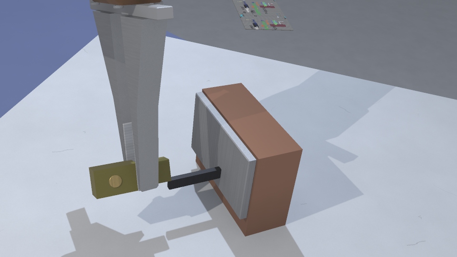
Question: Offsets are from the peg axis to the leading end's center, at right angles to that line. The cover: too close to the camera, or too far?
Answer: Too close
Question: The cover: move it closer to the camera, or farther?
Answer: Farther
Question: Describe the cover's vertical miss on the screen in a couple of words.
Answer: Too far up
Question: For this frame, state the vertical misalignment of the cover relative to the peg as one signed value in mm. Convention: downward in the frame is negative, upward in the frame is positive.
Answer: +9 mm
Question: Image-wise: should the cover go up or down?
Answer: Down
